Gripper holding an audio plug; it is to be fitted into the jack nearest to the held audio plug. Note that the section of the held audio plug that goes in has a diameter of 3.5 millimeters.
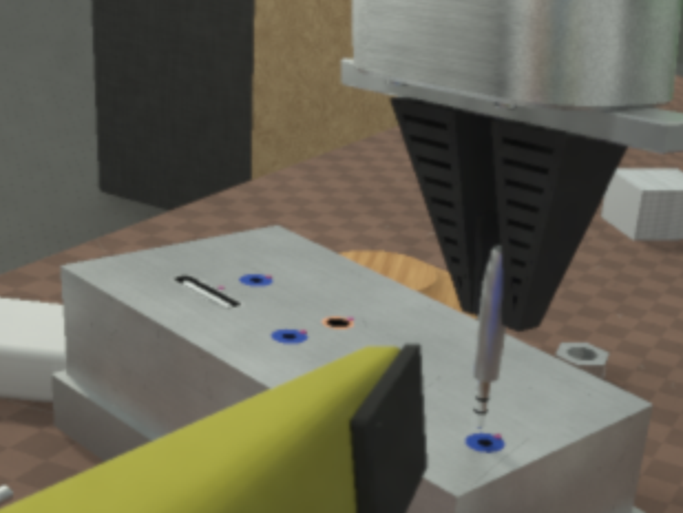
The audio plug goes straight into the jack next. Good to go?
No. Shift the audio plug 2 mm to the right and 1 mm toward the viewer. Then push it straight in.
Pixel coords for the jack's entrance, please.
(485, 442)
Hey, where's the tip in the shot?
(478, 426)
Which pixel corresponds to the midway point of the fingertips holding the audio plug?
(500, 319)
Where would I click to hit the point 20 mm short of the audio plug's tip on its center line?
(488, 353)
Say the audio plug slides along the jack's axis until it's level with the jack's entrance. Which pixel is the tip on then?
(476, 439)
